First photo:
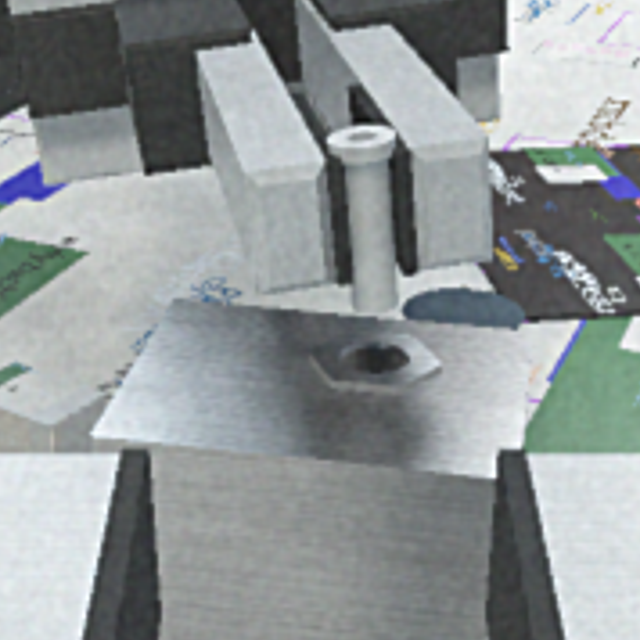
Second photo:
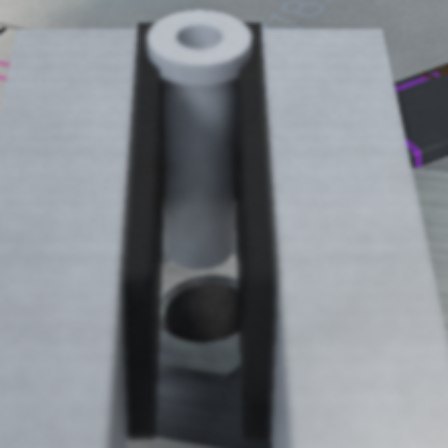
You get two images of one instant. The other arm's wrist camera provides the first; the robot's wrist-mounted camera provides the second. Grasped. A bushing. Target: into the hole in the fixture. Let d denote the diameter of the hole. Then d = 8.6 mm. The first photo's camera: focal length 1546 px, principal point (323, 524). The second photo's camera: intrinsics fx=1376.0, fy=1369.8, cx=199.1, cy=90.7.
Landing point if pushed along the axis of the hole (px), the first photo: (372, 356)
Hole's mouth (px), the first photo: (374, 357)
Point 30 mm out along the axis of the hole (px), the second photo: (166, 42)
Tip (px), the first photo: (375, 304)
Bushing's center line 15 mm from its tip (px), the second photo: (199, 116)
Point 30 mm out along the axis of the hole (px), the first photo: (384, 143)
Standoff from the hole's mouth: 7.7 mm

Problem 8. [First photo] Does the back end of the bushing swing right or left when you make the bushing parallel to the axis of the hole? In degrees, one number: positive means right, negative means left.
7

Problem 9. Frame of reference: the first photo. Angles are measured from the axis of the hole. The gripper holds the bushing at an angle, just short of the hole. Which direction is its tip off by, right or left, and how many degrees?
Right, 7 degrees
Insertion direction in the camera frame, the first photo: [-0.03, 0.85, 0.53]
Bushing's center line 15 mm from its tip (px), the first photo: (366, 198)
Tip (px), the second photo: (199, 246)
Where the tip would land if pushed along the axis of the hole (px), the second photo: (208, 309)
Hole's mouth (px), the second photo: (206, 308)

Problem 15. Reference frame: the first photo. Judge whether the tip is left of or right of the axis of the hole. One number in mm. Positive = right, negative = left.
-0.2

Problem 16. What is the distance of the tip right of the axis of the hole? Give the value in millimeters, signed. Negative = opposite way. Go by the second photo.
0.2
